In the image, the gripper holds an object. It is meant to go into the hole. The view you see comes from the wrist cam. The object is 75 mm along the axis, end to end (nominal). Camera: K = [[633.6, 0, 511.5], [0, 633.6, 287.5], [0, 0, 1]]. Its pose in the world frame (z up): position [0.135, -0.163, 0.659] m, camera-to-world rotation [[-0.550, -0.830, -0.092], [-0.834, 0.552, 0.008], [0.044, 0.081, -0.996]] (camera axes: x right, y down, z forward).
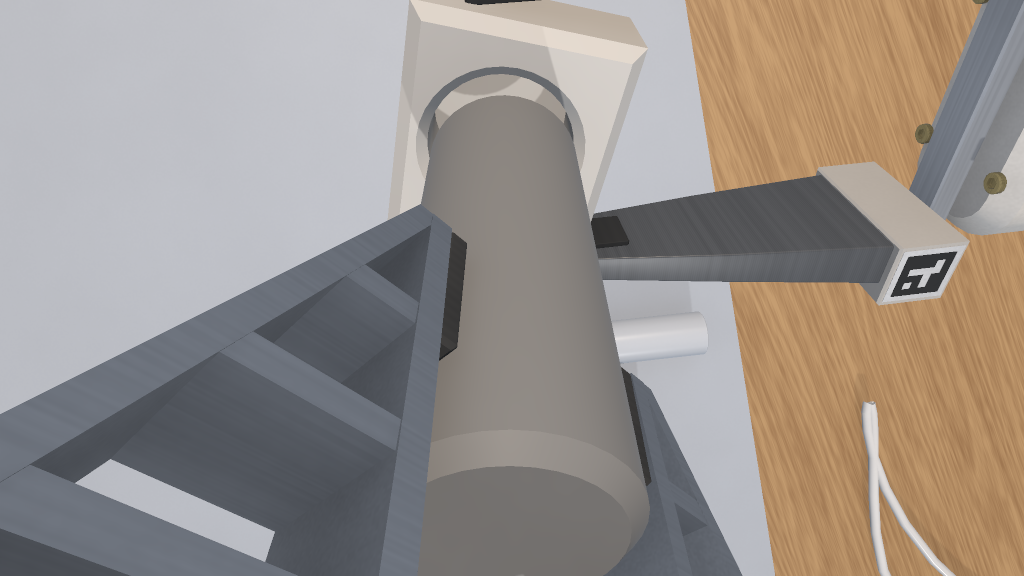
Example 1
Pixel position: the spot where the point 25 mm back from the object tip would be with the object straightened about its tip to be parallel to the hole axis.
(504, 237)
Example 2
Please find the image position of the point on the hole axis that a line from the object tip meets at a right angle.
(500, 163)
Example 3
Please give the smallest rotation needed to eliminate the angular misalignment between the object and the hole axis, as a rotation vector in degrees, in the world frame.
[0, 0, 0]
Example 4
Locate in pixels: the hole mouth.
(500, 151)
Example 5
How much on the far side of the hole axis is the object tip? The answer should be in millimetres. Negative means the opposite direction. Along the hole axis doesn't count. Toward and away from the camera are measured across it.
-0.3
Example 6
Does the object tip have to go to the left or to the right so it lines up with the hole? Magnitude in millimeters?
0.5 mm left
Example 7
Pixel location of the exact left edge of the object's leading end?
(442, 161)
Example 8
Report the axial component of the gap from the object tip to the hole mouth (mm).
4.8
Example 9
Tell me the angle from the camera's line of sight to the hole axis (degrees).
26
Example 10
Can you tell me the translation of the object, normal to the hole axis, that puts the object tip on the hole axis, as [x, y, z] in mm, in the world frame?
[0.0, 0.5, -0.2]
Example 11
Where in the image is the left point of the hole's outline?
(426, 152)
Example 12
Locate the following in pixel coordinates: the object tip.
(503, 161)
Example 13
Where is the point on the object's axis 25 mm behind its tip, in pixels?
(504, 237)
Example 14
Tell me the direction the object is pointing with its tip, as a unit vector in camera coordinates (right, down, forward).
[-0.02, -0.62, 0.79]
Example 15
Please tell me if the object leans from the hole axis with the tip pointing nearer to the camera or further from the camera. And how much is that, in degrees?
0 deg
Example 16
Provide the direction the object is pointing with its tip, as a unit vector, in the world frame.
[0.45, -0.32, -0.83]
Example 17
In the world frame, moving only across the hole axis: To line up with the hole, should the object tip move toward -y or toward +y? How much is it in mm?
0.5 mm +y
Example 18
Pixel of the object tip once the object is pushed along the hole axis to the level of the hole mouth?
(503, 149)
